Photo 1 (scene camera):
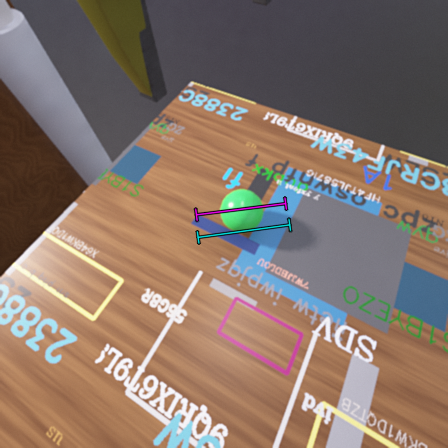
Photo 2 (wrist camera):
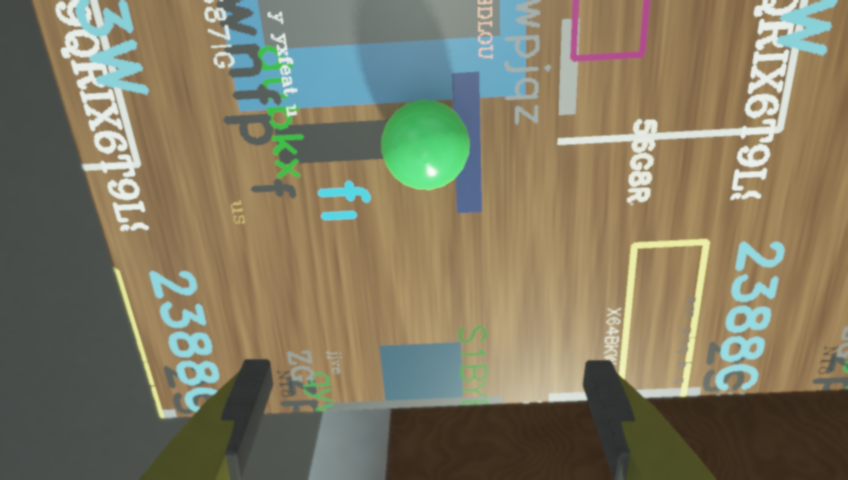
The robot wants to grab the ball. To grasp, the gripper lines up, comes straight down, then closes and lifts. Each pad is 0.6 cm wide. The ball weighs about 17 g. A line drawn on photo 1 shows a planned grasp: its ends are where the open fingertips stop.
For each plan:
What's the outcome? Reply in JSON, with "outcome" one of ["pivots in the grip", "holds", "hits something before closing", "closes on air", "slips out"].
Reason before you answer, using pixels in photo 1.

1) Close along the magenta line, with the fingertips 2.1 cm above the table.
Open fingertips: (196, 214) and (285, 203)
Way in: clear.
The fingers overlap it by 1.6 cm from their tips.
Width at the pads: 3.6 cm
Once gripped, the pads press on it about 10° from head-on.
Weight: about 17 g
Center of mass: (241, 211), 0.1 cm horizontally from the middle of where it's gripped
The pads can hold that.
Answer: {"outcome": "holds"}
